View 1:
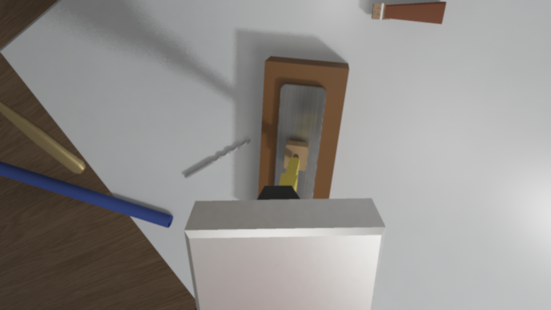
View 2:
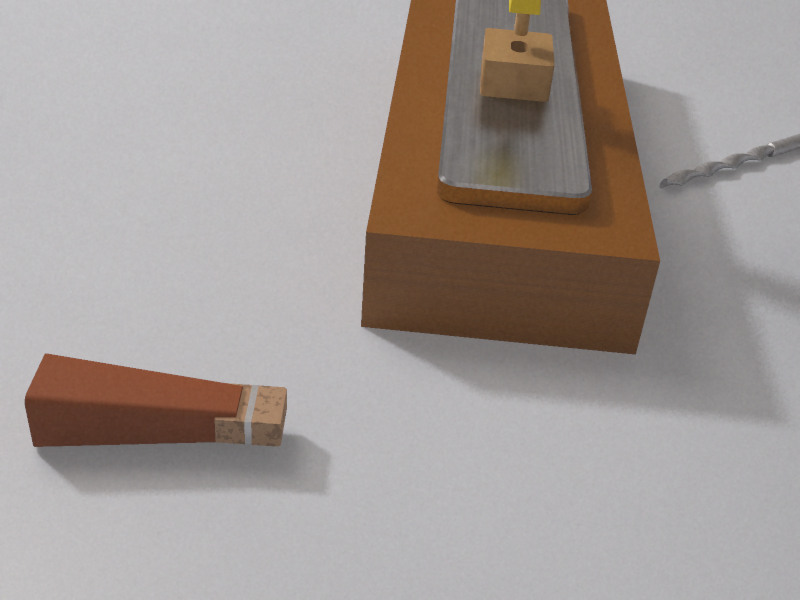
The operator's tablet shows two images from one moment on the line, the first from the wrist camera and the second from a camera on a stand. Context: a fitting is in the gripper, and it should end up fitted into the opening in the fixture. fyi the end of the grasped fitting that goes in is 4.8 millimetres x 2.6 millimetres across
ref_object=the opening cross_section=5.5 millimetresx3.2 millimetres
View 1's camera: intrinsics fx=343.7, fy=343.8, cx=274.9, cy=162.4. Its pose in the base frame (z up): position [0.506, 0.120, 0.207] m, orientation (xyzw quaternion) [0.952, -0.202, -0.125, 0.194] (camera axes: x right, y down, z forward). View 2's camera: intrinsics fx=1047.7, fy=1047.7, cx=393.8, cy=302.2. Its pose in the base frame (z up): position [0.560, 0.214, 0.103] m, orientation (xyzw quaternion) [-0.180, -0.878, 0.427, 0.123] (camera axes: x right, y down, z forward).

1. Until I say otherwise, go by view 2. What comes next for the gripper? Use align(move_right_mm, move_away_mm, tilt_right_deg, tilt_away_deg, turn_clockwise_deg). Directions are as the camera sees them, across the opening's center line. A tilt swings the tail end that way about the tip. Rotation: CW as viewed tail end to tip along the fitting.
align(0.1, 0.0, 0, 0, 0)

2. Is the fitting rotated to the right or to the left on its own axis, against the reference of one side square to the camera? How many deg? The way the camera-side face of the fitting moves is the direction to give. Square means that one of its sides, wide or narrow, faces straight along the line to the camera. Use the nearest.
Right, 3.8°

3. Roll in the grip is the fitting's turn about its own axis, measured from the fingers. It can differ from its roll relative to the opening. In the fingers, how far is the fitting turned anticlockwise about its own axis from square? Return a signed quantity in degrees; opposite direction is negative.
-4.6

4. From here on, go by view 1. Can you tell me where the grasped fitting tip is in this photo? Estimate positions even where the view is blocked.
x=295, y=160

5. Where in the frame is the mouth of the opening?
x=295, y=158

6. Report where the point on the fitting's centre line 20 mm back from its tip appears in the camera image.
x=291, y=175

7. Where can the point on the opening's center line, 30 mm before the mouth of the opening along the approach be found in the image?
x=289, y=181

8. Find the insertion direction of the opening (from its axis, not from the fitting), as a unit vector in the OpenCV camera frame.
[0.16, -0.42, 0.89]

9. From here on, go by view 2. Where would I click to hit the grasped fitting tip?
x=520, y=31

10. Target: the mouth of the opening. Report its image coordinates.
x=519, y=46

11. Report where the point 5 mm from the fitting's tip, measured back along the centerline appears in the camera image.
x=524, y=6

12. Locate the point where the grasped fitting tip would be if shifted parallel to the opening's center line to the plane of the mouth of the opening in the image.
x=518, y=46

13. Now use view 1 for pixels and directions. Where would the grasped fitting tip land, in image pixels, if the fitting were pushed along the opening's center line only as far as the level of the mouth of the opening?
x=295, y=158
